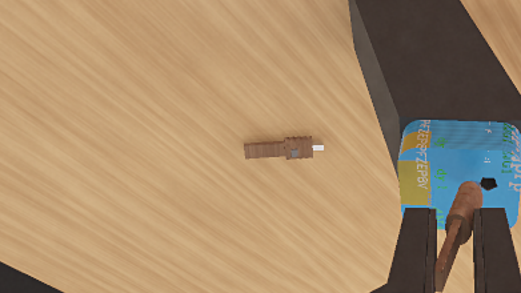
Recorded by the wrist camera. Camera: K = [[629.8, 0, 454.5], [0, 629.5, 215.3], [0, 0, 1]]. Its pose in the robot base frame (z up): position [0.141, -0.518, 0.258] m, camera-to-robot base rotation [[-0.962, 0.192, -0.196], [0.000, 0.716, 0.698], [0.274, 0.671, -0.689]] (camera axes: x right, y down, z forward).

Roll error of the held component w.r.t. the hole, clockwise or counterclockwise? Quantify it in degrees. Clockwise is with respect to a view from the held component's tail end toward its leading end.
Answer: Unclear from this view: probably between 4° clockwise and 24° counterclockwise. A closer look or another angle would help.
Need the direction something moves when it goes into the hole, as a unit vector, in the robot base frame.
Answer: [-0.33, 0.00, -0.94]
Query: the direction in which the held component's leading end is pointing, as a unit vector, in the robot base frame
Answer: [-0.52, 0.00, -0.85]
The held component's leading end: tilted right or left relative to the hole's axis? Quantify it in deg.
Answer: 12° right
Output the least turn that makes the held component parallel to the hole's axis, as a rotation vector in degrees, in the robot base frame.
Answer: [0, -12, 0]
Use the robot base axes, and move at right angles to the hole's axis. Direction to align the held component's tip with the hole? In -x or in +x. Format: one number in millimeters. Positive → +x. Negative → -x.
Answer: -3.6
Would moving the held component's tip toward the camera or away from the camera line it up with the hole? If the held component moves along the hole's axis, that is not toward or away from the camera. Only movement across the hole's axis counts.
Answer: away
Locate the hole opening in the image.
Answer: [488, 183]
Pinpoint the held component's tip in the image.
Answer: [474, 185]
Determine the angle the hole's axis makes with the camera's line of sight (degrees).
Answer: 41
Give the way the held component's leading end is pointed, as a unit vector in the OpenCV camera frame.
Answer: [0.27, -0.67, 0.69]
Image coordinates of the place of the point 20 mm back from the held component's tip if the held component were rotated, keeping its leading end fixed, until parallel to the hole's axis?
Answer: [472, 235]
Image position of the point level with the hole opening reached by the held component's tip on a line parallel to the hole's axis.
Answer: [475, 174]
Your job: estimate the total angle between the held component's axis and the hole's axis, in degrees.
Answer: 12
